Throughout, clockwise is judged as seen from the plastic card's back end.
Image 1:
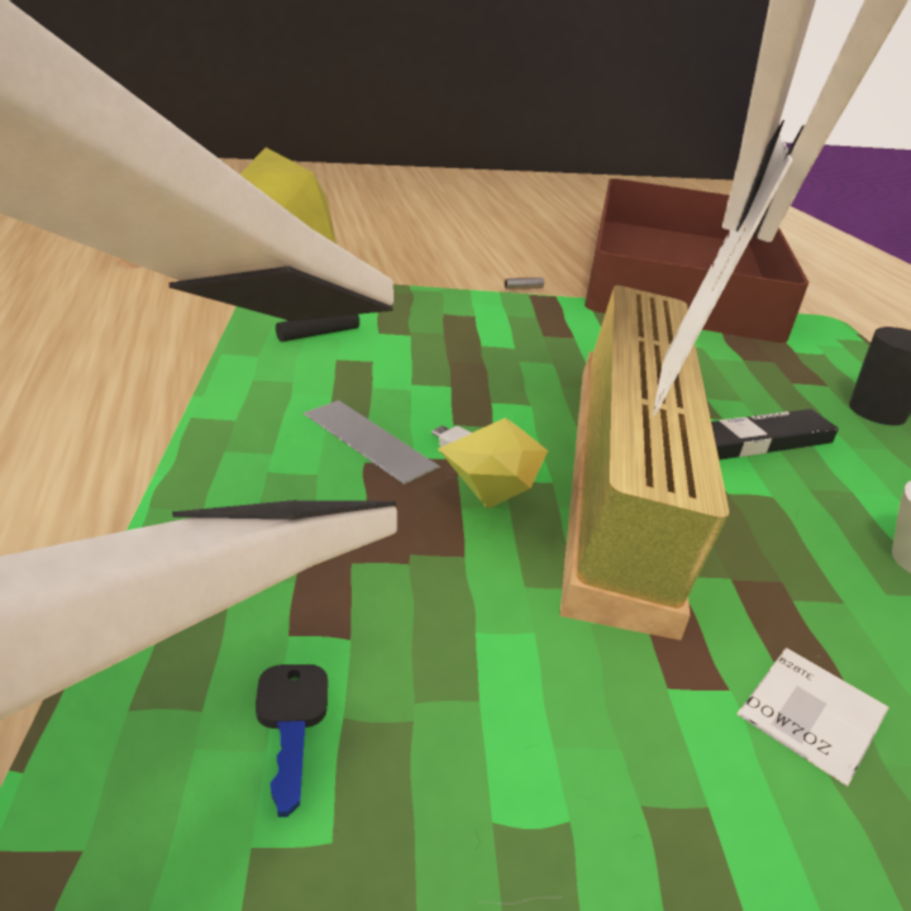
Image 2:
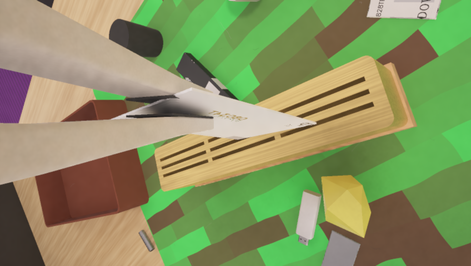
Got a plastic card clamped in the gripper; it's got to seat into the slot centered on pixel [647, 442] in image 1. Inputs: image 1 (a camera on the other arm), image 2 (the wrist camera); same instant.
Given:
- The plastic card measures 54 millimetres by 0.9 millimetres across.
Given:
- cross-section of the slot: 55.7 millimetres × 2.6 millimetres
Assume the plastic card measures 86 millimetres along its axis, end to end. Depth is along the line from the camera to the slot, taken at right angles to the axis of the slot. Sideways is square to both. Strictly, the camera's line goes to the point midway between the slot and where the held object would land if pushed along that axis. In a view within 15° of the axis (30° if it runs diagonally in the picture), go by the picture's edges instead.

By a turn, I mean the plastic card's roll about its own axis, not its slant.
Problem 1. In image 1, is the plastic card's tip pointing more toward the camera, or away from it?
away

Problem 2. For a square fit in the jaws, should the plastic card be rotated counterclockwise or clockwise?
clockwise
